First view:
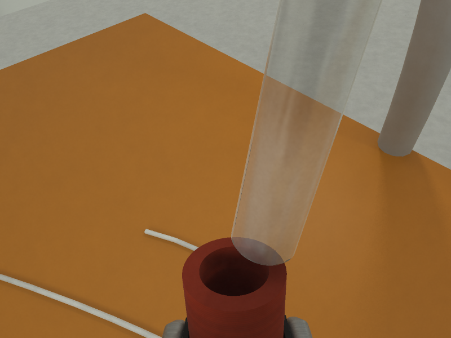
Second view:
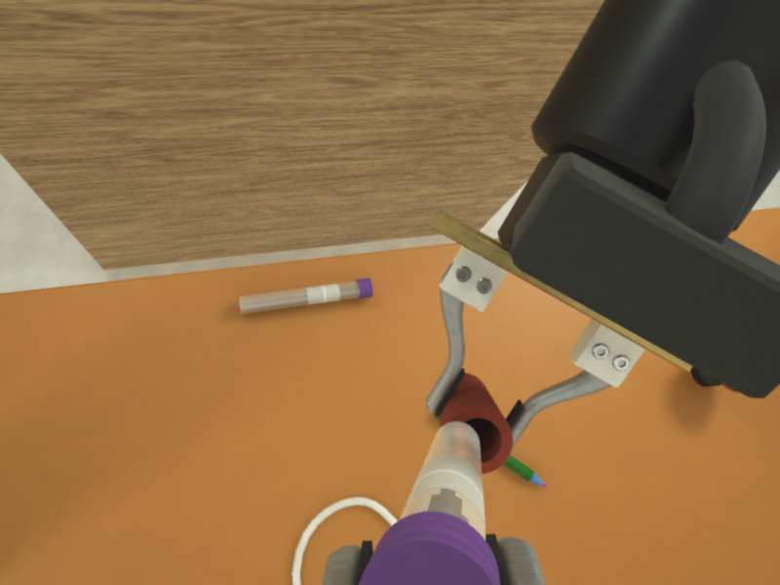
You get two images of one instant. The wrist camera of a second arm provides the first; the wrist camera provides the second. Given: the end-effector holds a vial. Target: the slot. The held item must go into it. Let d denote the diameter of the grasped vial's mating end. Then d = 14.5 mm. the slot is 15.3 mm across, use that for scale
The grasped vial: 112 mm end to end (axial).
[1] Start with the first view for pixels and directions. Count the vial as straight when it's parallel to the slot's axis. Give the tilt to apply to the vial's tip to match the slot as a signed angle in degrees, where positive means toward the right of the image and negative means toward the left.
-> +11°

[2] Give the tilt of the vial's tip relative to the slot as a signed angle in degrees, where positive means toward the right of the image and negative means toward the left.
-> -11°

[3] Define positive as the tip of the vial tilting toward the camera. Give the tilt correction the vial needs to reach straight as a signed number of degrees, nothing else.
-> 4

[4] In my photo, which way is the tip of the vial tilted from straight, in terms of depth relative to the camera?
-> Away from the camera

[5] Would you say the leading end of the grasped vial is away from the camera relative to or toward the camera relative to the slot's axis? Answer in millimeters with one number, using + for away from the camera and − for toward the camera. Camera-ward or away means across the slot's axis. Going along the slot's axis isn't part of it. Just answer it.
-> 4

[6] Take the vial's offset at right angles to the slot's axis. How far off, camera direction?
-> 4 mm too far from the camera.
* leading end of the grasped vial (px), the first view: [262, 243]
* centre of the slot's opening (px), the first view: [234, 268]
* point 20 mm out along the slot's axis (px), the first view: [231, 187]
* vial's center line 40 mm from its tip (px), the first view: [313, 57]
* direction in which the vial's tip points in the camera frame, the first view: [-0.15, 0.87, 0.47]
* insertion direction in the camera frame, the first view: [0.04, 0.91, 0.41]
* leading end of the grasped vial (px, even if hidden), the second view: [457, 443]
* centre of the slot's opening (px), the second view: [478, 440]
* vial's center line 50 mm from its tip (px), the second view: [450, 482]
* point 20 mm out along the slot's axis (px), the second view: [487, 464]
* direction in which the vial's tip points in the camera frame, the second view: [0.15, 0.10, 0.98]
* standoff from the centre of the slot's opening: 4 mm
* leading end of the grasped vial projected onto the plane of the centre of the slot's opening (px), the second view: [455, 439]
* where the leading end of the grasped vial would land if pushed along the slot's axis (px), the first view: [262, 257]
